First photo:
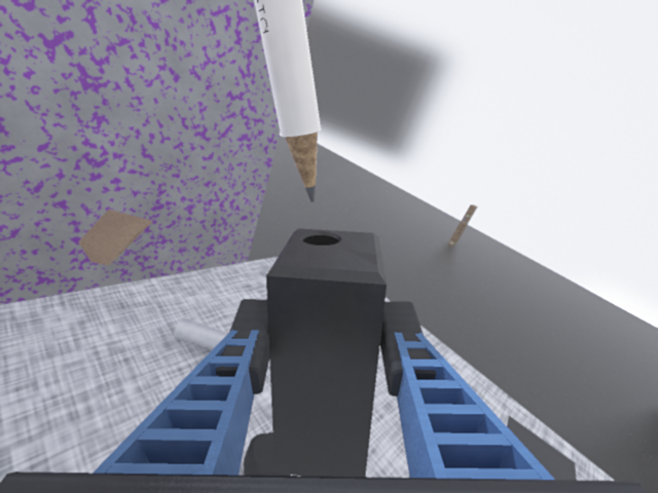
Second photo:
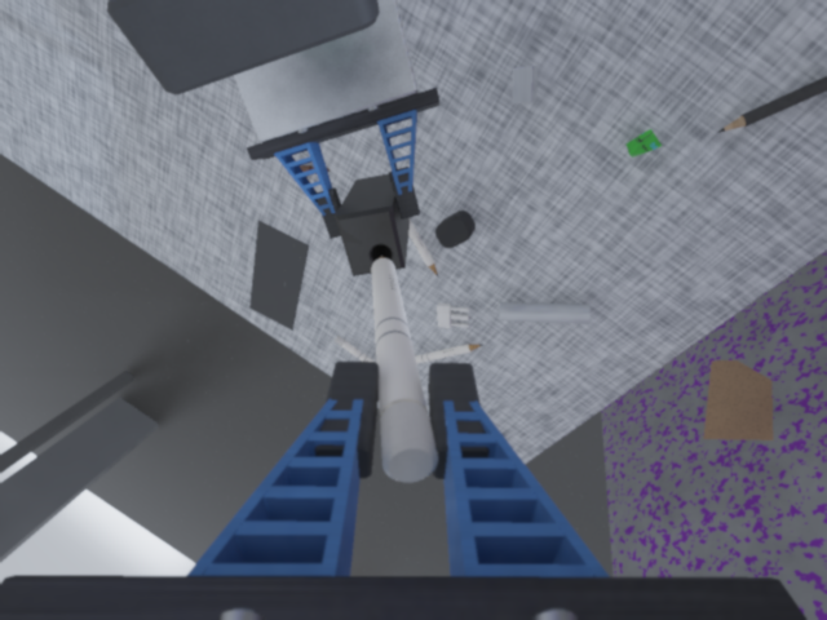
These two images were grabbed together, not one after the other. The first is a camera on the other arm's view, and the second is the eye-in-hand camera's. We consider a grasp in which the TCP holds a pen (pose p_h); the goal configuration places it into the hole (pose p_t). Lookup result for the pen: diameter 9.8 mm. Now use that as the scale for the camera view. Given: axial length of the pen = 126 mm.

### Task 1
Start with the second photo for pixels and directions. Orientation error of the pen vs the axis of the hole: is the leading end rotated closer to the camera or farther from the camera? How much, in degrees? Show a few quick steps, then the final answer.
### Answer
Leading end at (381, 257)
50 mm back along its center line: (387, 298)
If it were straight, that would be at (368, 316)
The difference has a component of 20.2 px closer to the camera
At about 2.41 px/mm, that's 20.2 / 2.41 = 8.4 mm
Its back end leans asin(8.4 / 50) = 10° that way, so its leading end points farther from the camera
Answer: 10 deg farther
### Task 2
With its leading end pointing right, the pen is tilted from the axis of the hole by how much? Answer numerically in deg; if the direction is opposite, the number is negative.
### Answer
-6
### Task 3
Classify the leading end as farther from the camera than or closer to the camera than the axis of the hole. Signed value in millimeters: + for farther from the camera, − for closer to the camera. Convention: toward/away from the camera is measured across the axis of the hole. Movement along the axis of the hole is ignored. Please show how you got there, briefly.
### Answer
The second photo: leading end at (381, 257), hole at (381, 255)
The first photo: leading end at (312, 201), hole at (321, 238)
Let g be the gap along the axis, d the offset away from the second photo's camera, and s the offset to the right in the second photo
s ≈ 0.3 mm
In the second photo it looks 0.9 mm out along the axis: 0.42 g + 0.91 d = 0.9
In the first photo it looks 9.8 mm out along the axis: 0.94 g + 0.29 d + 0.17 s = 9.8
Solving: g = 11.7 mm, d = -4.4 mm
Answer: -4.4
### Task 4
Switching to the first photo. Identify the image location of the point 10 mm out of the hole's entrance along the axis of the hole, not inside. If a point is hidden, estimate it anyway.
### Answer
(322, 204)
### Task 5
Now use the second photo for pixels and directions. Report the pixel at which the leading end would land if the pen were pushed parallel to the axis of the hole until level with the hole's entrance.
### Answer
(383, 247)
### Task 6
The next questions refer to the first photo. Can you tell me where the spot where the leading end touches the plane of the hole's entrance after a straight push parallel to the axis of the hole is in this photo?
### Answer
(312, 242)
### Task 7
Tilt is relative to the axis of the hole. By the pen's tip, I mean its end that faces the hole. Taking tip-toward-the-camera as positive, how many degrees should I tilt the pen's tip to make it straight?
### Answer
5 degrees
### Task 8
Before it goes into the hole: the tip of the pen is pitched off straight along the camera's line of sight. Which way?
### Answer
Away from the lens
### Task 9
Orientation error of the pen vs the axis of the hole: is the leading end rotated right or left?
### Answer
Right
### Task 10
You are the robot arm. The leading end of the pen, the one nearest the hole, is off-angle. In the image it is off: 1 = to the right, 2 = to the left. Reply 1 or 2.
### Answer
1
